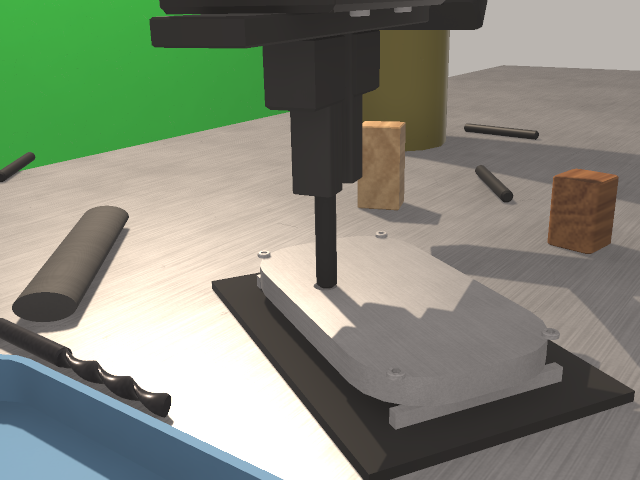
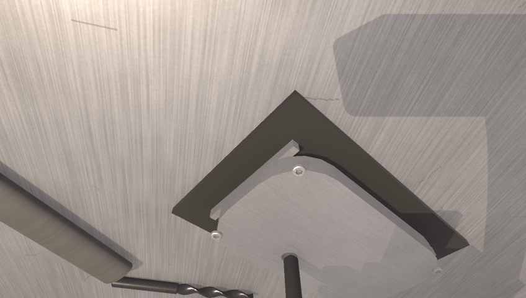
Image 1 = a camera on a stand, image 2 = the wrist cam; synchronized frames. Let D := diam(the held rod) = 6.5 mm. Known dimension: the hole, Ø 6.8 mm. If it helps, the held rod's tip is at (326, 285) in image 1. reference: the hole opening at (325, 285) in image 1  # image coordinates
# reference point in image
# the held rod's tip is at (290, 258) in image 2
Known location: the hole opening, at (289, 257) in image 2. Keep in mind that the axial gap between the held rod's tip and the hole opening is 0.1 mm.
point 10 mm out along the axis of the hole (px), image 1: (324, 255)
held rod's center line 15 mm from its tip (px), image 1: (325, 240)
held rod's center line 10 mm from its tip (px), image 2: (292, 279)
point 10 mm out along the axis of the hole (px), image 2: (291, 279)
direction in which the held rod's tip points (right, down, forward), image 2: [0.00, -0.60, 0.80]
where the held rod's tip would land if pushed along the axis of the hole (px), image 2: (290, 257)
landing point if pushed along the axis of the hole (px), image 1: (326, 286)

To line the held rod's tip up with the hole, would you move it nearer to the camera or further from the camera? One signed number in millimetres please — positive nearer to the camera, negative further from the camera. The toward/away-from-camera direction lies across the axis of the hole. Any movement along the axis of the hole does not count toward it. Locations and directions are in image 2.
0

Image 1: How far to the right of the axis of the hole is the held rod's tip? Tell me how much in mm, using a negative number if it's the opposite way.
0
